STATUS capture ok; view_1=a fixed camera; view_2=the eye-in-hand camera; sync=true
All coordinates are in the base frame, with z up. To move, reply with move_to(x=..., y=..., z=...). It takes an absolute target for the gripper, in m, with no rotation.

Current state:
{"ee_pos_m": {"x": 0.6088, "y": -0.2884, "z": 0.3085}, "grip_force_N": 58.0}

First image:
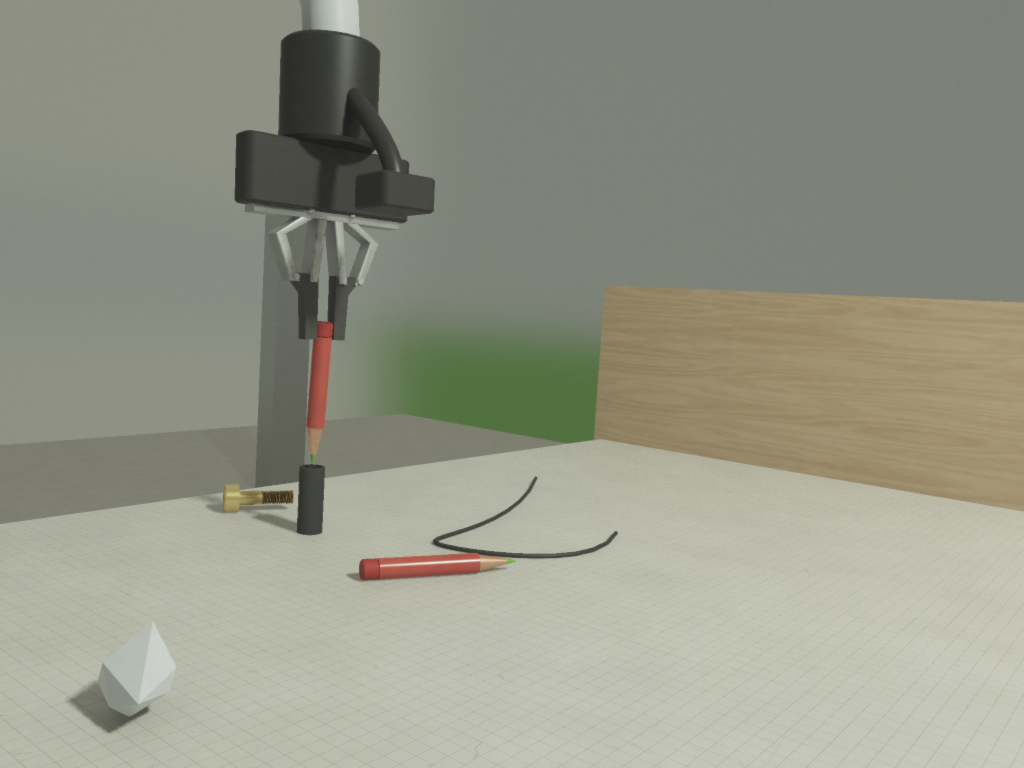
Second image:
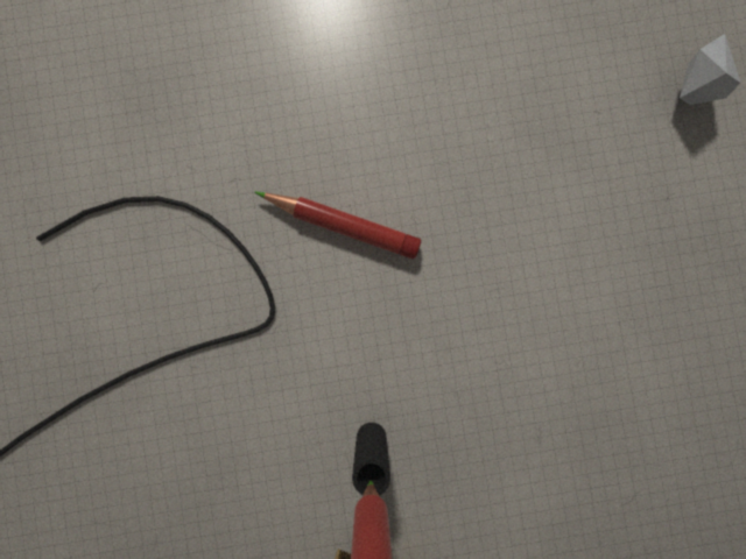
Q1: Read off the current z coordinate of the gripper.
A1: 0.3085 m
